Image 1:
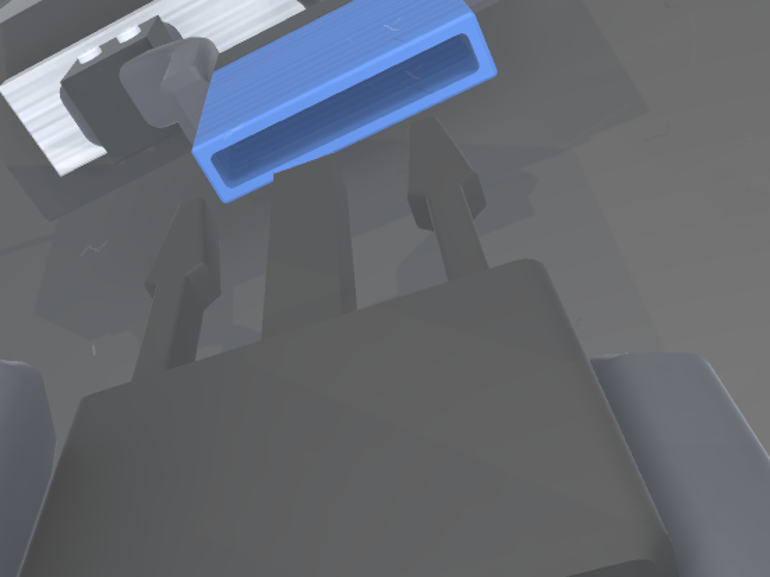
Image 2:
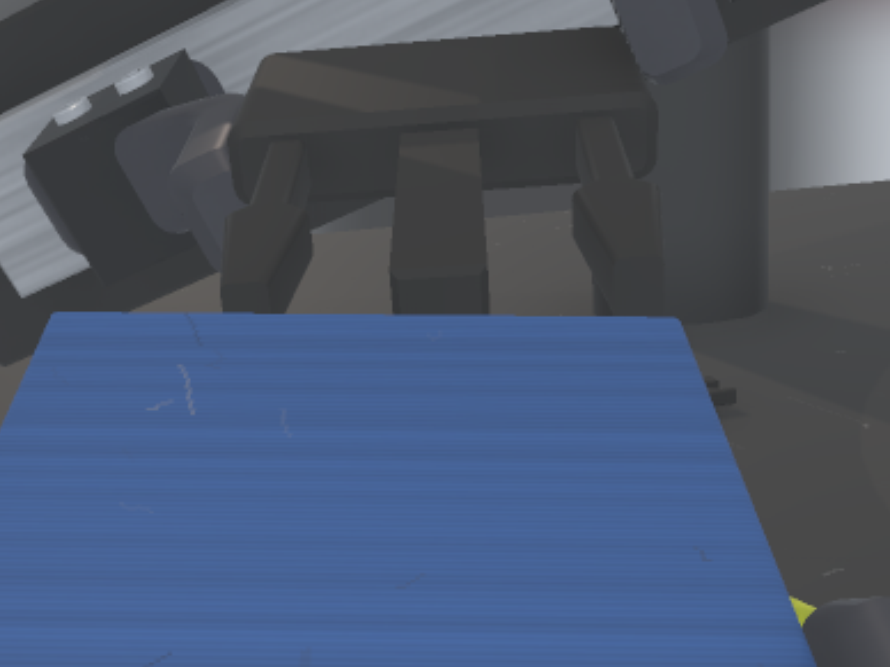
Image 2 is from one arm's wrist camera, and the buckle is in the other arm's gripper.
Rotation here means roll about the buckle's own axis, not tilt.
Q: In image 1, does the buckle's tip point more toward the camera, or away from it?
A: Away
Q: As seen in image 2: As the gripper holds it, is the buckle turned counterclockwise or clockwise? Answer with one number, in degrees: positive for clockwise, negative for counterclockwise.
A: 21
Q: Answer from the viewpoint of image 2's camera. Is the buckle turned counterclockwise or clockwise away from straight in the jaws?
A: Clockwise
